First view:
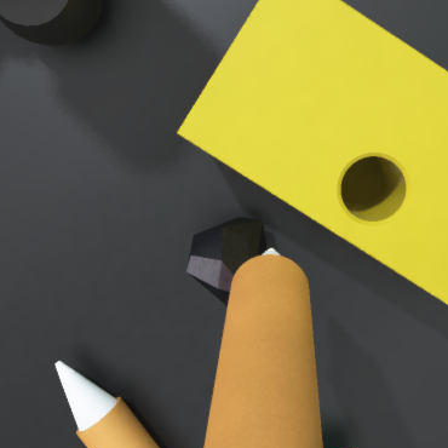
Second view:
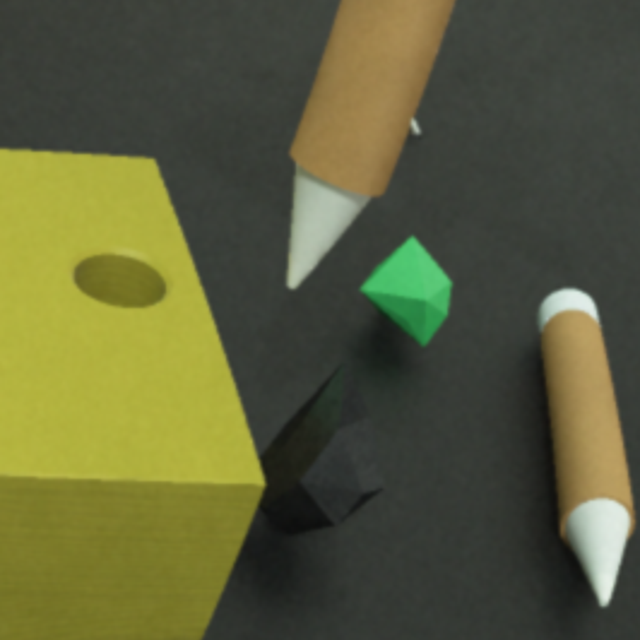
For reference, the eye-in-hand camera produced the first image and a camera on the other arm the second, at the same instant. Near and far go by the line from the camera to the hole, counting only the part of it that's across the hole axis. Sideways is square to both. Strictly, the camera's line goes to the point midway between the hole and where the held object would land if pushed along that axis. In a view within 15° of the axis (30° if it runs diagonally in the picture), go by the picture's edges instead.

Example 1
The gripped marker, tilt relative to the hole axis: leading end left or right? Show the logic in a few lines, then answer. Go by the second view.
Leading end at (291, 286)
50 mm back along its center line: (387, 32)
If it were straight, that would be at (356, 33)
The difference has a component of 34.9 px right
At about 5.87 px/mm, that's 34.9 / 5.87 = 5.9 mm
Its tail end leans asin(5.9 / 50) = 7° that way, so its leading end points left
=> left
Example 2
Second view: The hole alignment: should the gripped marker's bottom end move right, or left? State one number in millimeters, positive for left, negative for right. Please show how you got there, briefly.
Leading end at (291, 286), hole at (120, 275)
Gap along the axis ≈ 11.0 mm
Pushed straight in, it lands at (277, 333)
Its miss has a component of 166.0 px right
Scale that way ≈ 5.09 px/mm
Offset = 166.0 / 5.09 = 32.6 mm
=> 32.6
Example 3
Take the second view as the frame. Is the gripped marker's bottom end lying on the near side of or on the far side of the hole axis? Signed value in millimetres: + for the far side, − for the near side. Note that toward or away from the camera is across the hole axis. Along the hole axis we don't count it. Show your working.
Leading end at (291, 286), hole at (120, 275)
Gap along the axis ≈ 11.0 mm
Pushed straight in, it lands at (277, 333)
Its miss has a component of 14.9 px to the near side
Scale that way ≈ 2.89 px/mm
Offset = 14.9 / 2.89 = 5.2 mm
=> -5.2
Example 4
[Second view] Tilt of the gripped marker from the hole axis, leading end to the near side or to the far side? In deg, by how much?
near side, 9°
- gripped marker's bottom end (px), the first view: (271, 251)
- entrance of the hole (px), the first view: (374, 189)
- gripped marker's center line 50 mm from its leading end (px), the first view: (267, 349)
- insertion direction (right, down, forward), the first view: [-0.01, -0.11, 0.99]
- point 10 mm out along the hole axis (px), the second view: (128, 233)
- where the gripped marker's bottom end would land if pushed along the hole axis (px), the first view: (272, 243)
